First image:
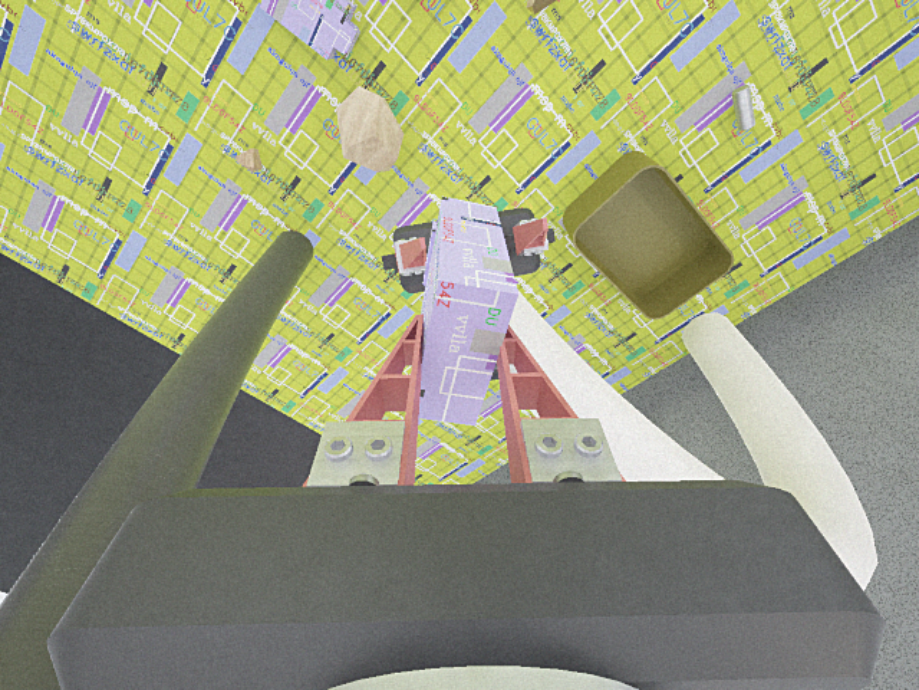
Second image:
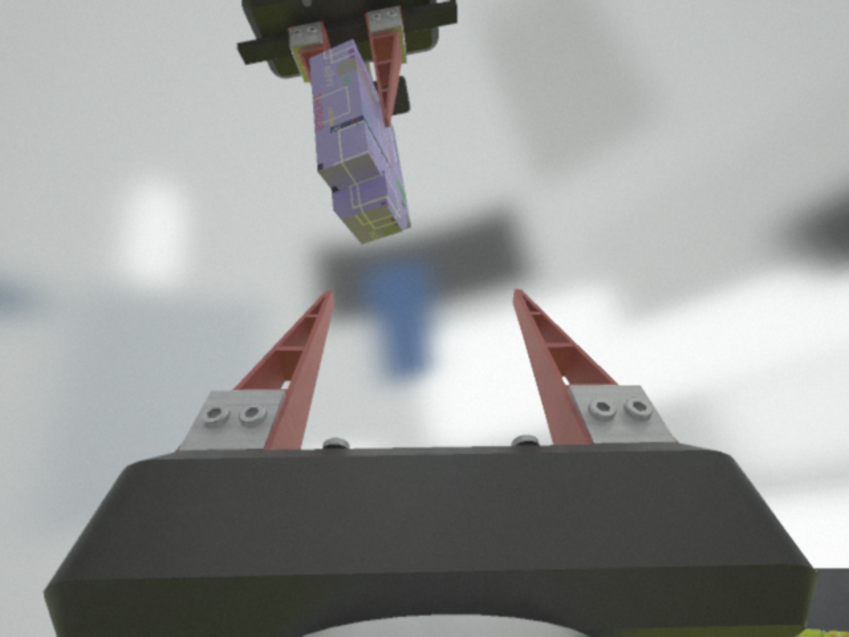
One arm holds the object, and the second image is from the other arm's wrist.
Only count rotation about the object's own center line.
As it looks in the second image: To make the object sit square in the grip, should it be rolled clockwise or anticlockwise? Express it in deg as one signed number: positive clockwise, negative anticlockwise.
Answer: 12

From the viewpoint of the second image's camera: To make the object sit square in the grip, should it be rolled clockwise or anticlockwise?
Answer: clockwise

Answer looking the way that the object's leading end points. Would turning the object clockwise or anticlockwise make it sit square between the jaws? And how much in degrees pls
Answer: 12° anticlockwise

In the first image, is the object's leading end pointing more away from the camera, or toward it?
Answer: away
